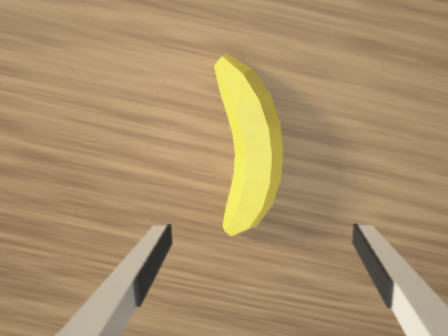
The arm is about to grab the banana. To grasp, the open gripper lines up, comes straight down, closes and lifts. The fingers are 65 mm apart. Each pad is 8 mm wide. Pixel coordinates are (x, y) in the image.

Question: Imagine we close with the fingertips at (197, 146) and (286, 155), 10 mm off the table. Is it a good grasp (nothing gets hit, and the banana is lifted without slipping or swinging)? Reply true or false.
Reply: true
